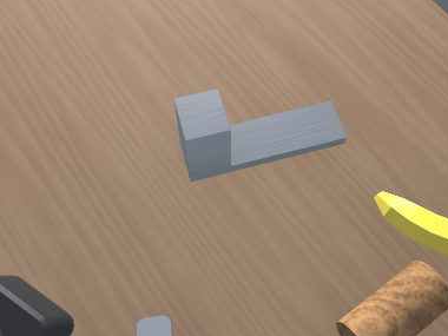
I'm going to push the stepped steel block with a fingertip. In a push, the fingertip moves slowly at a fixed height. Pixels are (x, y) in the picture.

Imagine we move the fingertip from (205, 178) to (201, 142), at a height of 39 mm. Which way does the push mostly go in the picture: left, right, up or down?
up

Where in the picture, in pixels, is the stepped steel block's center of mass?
(228, 136)

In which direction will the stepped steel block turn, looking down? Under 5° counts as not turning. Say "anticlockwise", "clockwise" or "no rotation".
clockwise
